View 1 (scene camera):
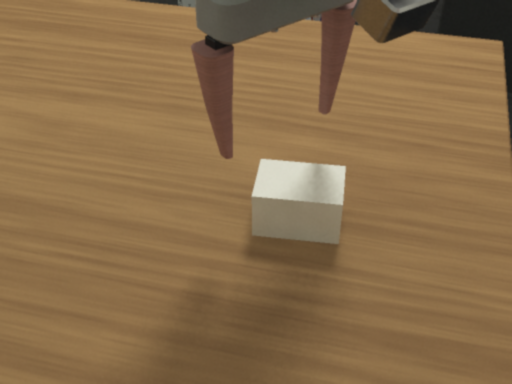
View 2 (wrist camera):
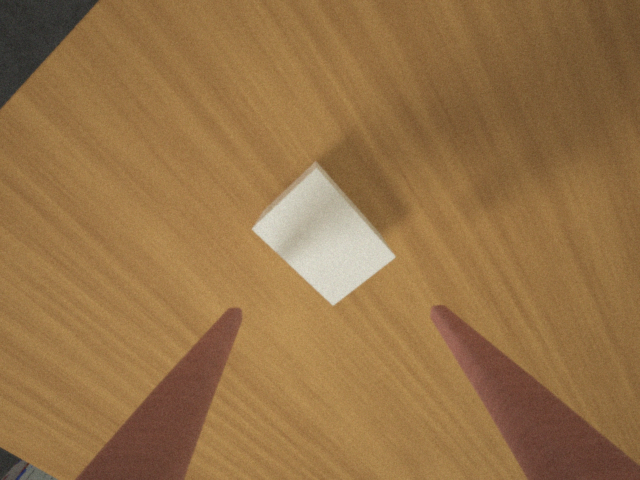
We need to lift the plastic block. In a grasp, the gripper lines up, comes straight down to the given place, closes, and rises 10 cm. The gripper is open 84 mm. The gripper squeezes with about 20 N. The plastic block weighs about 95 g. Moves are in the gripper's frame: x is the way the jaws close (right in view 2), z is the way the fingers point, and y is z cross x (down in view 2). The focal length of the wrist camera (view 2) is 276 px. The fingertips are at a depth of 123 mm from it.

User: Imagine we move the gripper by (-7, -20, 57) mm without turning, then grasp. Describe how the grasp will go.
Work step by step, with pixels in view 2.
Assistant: Open fingertips: (249, 229) and (387, 229)
Their height above the table: 12 mm
Way in: clear.
The fingers overlap it by 25 mm from their tips.
Width at the pads: 64 mm
Once gripped, the pads press on it about 25° from head-on.
Weight: about 95 g
Center of mass: (324, 231), 3 mm horizontally from the middle of where it's gripped
The pads can hold that.
Answer: It's held firmly, and lifts cleanly.
